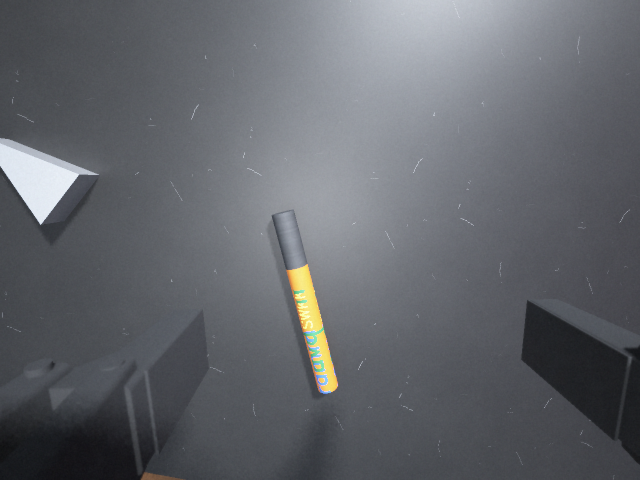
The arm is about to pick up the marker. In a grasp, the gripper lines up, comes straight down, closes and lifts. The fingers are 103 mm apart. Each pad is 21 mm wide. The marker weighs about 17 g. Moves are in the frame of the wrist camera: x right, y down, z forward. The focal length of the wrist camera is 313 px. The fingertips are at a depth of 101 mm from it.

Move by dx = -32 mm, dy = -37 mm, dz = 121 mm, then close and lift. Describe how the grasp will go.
It's held firmly, and lifts cleanly.

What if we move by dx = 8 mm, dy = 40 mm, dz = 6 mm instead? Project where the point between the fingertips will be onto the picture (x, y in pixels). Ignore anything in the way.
(385, 445)

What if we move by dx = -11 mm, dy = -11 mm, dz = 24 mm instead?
(329, 289)
